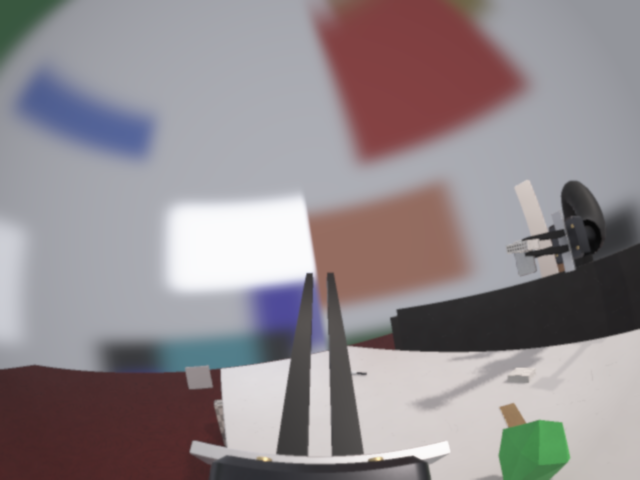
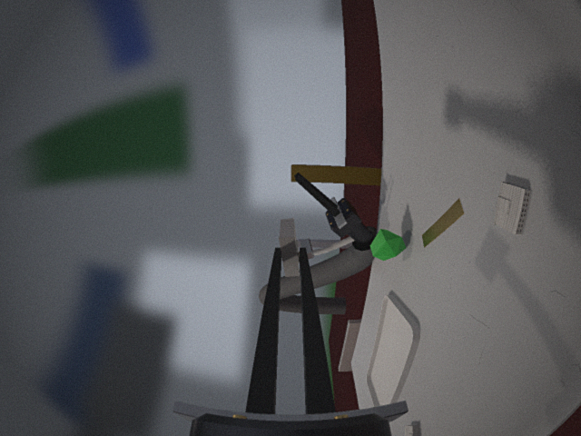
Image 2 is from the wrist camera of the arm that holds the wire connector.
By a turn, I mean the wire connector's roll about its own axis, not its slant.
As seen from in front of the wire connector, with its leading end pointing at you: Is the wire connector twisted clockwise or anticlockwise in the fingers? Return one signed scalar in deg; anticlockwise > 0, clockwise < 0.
-6
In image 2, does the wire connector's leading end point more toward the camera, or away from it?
Away
